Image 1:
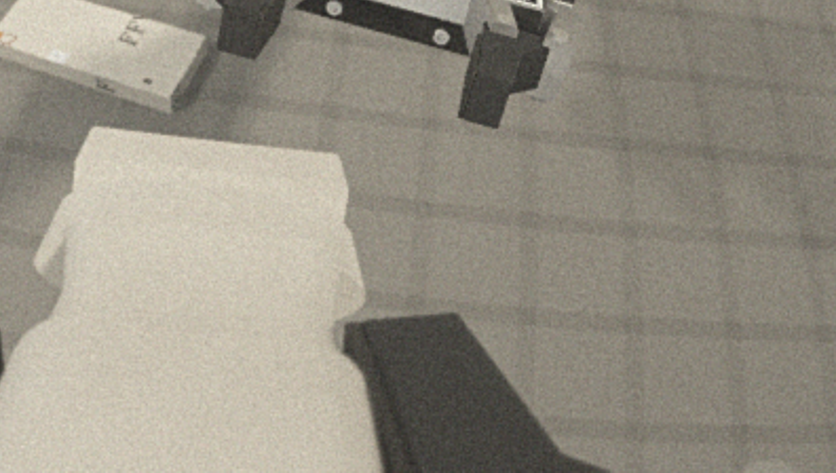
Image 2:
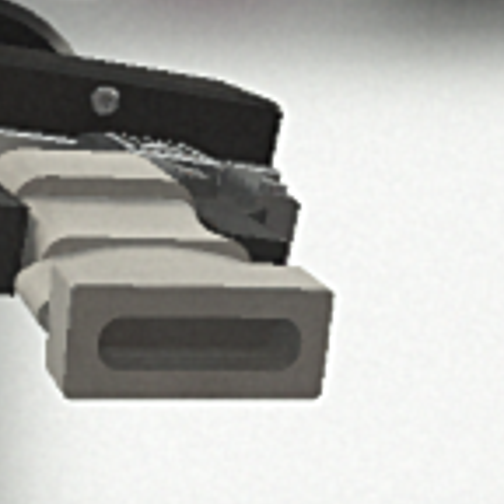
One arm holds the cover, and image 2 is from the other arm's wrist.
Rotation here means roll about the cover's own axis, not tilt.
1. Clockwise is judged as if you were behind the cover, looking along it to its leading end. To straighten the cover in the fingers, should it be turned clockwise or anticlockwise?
Anticlockwise

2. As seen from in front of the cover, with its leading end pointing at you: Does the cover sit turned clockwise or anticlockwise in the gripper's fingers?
Anticlockwise

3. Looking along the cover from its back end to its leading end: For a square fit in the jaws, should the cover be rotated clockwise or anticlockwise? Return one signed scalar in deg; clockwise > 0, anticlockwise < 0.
-7

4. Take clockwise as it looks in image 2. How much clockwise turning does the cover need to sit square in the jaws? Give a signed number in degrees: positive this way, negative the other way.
+7
